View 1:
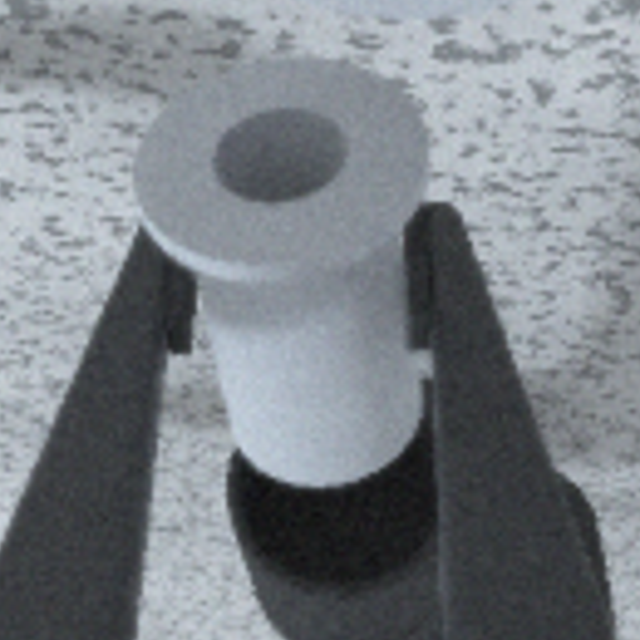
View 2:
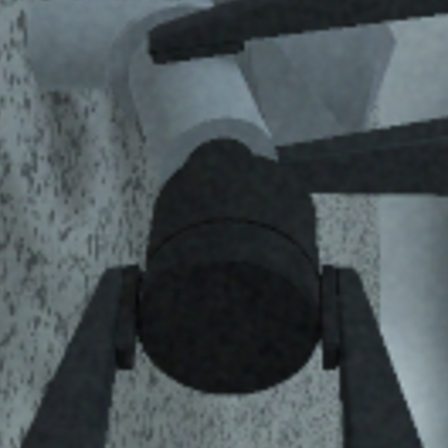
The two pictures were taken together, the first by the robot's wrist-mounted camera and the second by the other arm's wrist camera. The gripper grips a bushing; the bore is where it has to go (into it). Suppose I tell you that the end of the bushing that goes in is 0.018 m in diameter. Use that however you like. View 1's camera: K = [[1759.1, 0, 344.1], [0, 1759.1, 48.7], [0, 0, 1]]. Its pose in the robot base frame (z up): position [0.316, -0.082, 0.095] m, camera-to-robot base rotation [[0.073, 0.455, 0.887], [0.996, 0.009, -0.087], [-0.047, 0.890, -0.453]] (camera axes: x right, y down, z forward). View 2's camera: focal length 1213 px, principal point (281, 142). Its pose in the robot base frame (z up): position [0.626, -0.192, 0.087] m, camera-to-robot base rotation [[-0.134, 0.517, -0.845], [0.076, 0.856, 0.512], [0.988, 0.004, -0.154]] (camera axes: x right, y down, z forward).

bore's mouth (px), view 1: (341, 481)
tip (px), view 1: (325, 405)
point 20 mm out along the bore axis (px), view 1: (326, 398)
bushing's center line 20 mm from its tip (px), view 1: (299, 259)
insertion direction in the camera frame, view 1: [0.07, 0.57, 0.82]
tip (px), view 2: (219, 169)
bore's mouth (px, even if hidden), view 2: (235, 219)
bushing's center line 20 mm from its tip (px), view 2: (193, 102)
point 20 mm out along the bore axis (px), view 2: (239, 146)
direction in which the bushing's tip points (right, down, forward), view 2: [0.25, 0.53, -0.81]
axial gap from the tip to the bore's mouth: 12.2 mm
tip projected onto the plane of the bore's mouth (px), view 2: (215, 216)
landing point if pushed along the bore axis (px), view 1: (335, 455)

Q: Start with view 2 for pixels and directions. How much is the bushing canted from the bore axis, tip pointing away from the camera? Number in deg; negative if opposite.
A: 1

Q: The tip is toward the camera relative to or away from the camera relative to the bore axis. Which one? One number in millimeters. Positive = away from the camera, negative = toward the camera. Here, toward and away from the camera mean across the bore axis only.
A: -0.4

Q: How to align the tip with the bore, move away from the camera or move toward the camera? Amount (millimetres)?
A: 0.4 mm away

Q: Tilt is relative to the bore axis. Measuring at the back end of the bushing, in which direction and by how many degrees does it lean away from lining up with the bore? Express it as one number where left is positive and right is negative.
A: +15°

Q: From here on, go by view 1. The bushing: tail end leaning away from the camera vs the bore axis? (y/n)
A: yes
